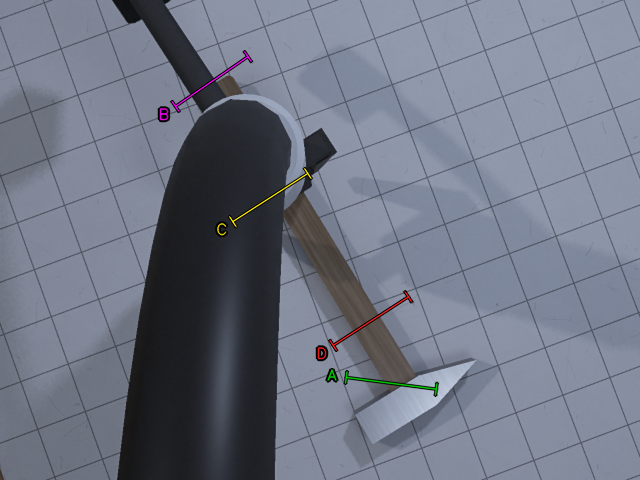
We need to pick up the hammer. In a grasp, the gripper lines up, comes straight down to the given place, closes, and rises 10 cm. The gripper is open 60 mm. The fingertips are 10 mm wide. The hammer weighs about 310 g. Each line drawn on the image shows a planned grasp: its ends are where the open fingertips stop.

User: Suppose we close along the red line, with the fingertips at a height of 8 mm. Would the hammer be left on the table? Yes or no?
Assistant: No
